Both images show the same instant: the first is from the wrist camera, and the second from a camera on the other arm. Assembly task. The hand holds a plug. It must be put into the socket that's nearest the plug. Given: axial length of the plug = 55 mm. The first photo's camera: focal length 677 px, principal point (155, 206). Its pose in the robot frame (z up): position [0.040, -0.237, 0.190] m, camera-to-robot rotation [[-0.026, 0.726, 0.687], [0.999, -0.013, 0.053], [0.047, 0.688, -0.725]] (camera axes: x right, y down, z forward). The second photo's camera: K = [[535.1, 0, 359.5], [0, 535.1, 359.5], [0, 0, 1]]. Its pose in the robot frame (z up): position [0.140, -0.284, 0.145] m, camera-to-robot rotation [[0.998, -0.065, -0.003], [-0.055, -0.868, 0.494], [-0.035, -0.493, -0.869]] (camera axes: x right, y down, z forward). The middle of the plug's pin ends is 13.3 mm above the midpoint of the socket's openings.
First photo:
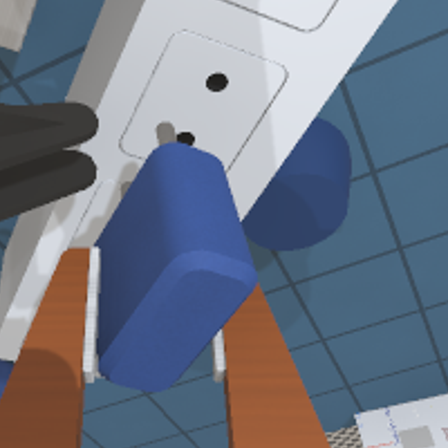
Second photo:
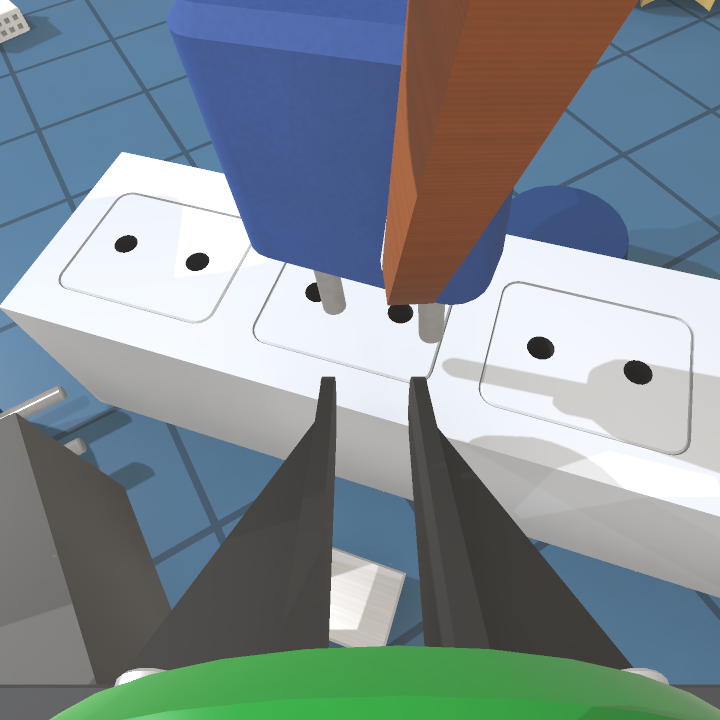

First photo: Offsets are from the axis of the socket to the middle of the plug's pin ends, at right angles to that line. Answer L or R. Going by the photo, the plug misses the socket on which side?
L
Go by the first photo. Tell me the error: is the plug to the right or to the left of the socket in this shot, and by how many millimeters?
To the left, 14.5 millimeters
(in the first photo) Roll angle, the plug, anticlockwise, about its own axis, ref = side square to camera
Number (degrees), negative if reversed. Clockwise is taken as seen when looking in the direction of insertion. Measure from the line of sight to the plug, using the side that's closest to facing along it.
-35
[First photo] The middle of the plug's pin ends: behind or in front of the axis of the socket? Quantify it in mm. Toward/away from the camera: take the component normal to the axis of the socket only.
2.1 mm behind
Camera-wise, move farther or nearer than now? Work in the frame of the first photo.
Nearer
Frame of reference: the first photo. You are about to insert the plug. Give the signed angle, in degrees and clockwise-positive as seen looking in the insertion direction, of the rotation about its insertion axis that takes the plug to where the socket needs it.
-5°
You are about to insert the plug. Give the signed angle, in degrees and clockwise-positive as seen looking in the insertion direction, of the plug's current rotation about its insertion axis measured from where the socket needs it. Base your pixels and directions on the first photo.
+5°
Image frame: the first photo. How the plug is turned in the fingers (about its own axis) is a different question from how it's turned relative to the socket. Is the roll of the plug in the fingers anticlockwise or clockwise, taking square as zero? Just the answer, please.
clockwise
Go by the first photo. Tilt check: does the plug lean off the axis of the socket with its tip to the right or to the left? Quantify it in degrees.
4° left
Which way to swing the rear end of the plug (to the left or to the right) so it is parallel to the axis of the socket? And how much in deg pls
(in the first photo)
4° left
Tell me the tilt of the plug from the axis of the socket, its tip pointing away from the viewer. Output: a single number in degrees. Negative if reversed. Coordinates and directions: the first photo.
3
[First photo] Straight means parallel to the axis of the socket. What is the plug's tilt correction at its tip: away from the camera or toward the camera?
The tip needs 3° toward the camera.
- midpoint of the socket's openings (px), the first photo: (200, 112)
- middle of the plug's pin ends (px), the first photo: (146, 158)
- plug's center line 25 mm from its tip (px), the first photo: (157, 226)
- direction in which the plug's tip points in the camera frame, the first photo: [-0.11, -0.64, 0.76]
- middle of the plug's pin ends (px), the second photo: (381, 320)
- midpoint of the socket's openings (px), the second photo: (358, 302)
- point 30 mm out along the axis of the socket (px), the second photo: (351, 197)
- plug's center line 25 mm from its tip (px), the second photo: (369, 216)
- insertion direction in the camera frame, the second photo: [0.04, 0.49, 0.87]
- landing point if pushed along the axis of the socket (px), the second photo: (381, 357)
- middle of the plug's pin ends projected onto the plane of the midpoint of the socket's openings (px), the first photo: (144, 125)
